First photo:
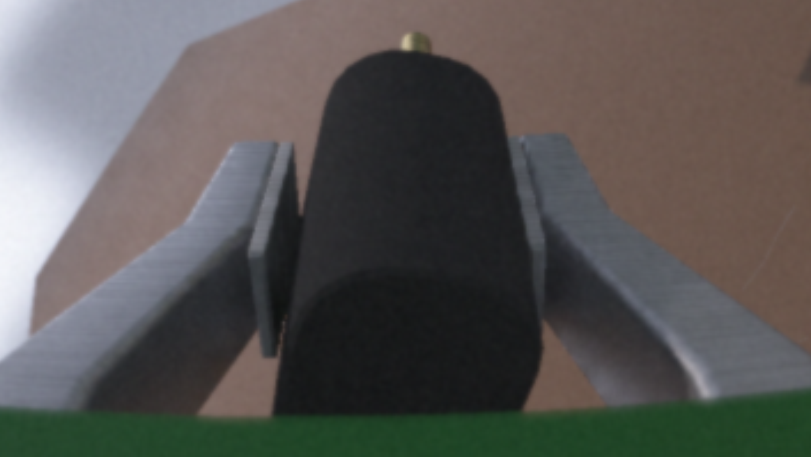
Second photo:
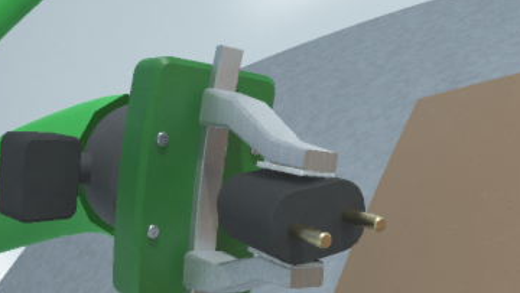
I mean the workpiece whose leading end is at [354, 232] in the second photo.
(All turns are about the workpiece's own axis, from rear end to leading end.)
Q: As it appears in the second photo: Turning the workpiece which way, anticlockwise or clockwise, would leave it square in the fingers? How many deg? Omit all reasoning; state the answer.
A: 15° clockwise
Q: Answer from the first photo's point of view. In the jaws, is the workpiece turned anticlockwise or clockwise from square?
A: Clockwise
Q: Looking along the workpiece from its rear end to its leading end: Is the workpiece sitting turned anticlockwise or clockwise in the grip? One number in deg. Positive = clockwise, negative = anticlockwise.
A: +15
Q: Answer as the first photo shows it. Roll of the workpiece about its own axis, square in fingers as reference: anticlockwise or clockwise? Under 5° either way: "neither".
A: Clockwise
